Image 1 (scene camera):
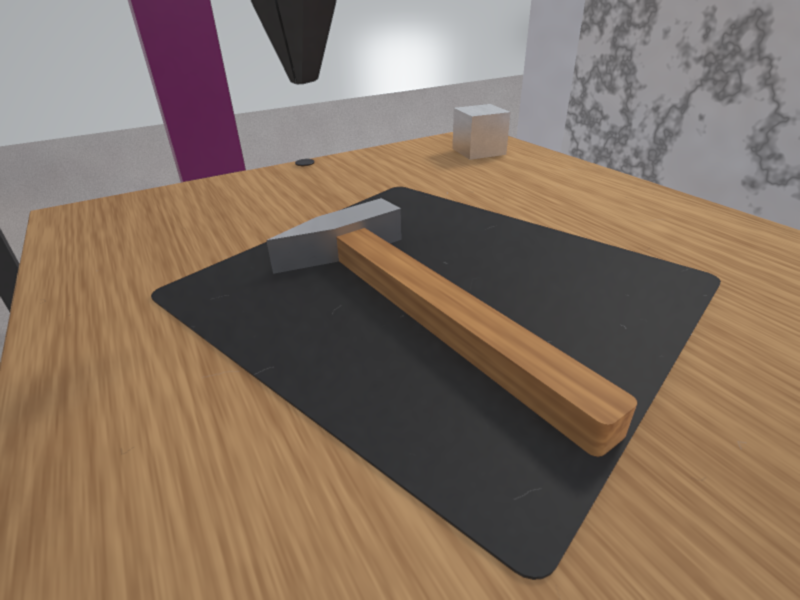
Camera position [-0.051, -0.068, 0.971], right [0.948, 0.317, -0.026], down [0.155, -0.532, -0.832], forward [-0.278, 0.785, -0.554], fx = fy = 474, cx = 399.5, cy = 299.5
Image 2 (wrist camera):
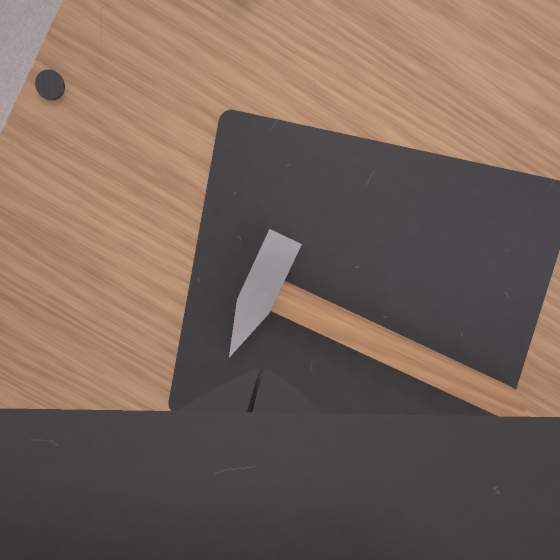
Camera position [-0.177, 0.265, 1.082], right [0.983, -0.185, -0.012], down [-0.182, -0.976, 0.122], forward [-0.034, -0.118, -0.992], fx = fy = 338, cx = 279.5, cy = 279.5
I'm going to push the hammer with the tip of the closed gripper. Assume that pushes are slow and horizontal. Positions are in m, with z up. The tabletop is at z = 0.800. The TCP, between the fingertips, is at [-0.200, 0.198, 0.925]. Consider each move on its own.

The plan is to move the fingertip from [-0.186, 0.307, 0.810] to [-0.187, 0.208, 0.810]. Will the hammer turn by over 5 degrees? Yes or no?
No

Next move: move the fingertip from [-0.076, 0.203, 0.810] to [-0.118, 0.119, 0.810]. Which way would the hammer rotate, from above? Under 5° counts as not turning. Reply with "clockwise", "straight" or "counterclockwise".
clockwise

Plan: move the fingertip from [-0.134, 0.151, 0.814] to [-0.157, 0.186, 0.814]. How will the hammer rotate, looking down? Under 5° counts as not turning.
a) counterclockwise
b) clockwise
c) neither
a

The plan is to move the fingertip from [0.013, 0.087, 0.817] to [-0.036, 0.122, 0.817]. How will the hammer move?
It slides along with almost no turn.
